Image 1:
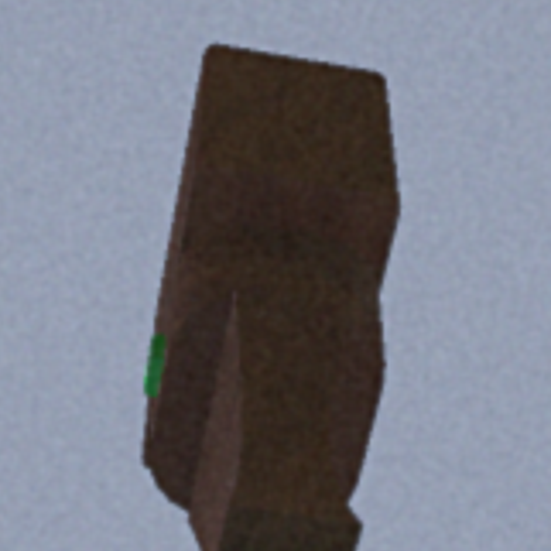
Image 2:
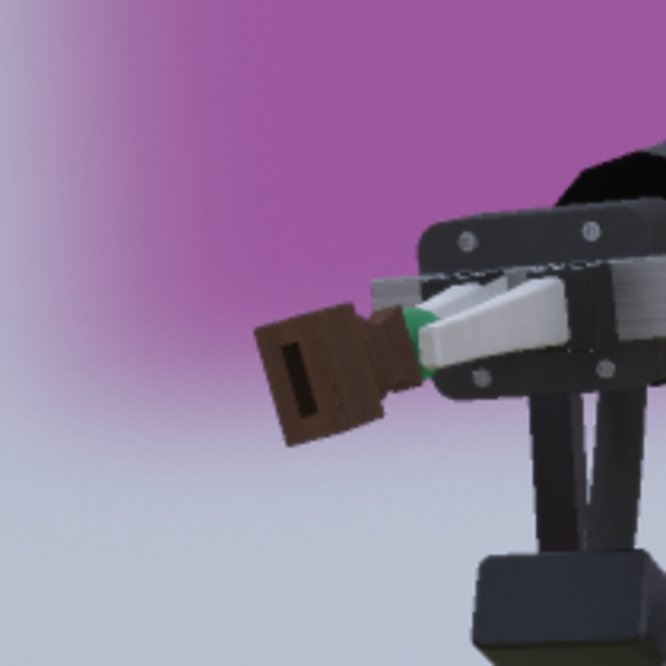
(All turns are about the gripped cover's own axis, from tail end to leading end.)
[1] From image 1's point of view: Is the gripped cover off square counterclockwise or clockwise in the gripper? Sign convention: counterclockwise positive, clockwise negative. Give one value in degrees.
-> -11

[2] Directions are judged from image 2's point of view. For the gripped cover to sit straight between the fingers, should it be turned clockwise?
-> Yes

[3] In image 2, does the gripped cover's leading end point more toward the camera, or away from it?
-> Toward

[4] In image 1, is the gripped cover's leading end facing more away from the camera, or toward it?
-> Away
